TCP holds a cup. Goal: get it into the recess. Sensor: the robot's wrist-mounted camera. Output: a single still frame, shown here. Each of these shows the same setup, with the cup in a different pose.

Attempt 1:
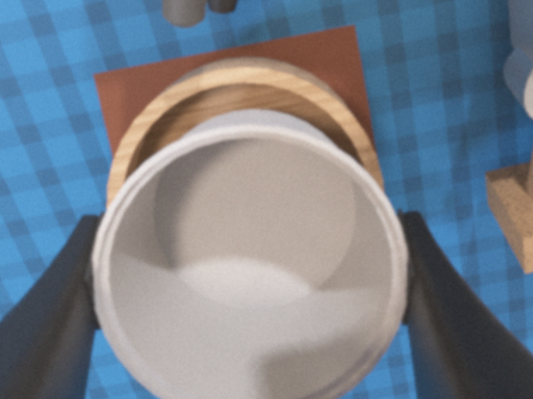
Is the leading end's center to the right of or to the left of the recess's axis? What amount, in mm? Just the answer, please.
2.1 mm right
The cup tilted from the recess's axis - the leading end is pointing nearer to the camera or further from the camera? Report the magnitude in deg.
0°
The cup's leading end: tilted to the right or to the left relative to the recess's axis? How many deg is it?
0°
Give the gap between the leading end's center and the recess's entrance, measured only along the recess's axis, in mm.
0.2

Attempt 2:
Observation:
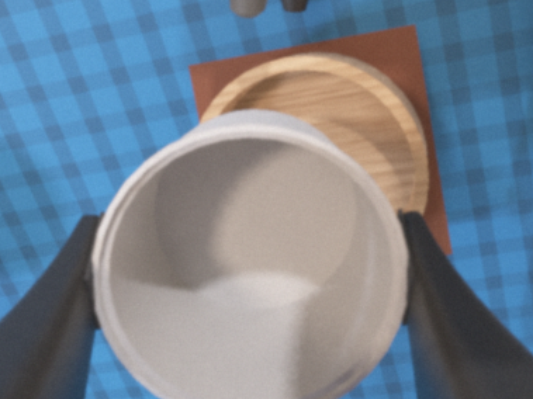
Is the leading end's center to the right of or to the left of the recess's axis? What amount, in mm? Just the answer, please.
7.8 mm left
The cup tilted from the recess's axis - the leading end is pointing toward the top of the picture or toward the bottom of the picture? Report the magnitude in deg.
2° up
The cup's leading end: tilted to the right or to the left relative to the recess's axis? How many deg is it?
11° left
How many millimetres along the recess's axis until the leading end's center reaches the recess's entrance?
Hard to tell from nearly end-on: roughly 16 to 37 mm. A side view would help.
